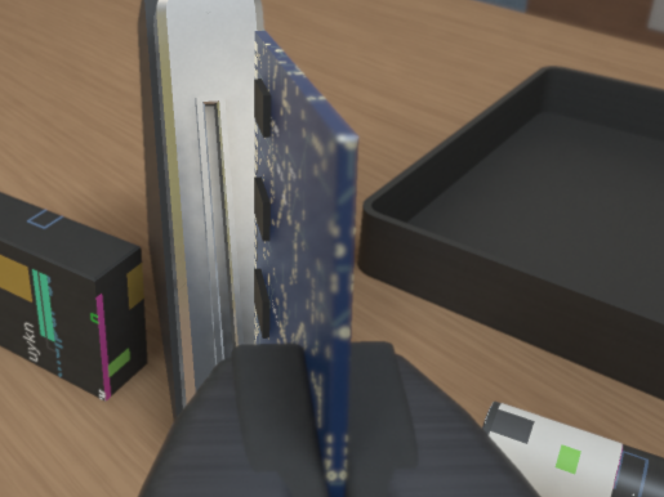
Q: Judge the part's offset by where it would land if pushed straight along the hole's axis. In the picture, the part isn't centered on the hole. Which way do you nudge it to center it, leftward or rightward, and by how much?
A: Rightward, 1 mm
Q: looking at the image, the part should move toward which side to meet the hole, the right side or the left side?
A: the right side
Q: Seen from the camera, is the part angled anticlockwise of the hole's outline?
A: No
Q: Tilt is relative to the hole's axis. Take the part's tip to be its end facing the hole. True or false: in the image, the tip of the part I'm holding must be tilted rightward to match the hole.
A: False
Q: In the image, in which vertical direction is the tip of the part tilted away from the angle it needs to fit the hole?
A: Up
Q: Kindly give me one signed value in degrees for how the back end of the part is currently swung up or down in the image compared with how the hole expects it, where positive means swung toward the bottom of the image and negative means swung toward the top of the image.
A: +18°
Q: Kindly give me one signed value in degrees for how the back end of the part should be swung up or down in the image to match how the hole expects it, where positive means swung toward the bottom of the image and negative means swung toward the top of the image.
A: -18°
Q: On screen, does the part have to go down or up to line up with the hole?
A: Down
